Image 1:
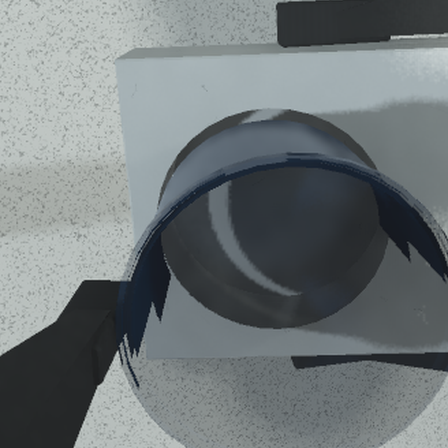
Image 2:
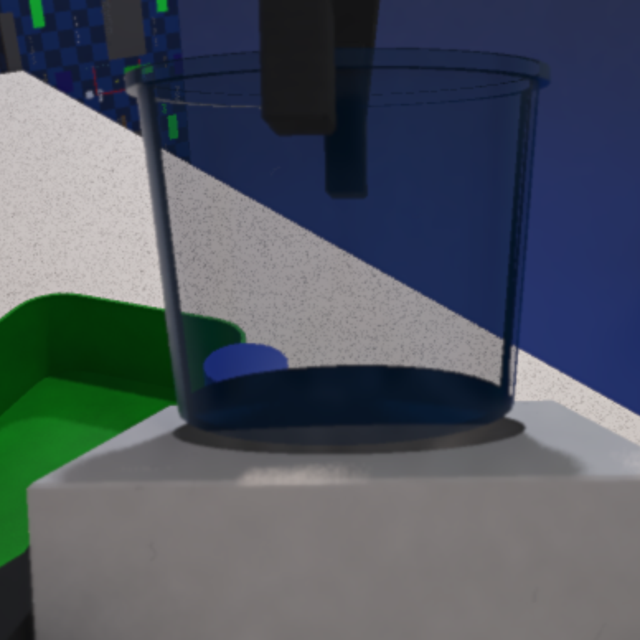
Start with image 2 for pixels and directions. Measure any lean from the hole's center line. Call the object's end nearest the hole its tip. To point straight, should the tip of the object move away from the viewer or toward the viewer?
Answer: toward
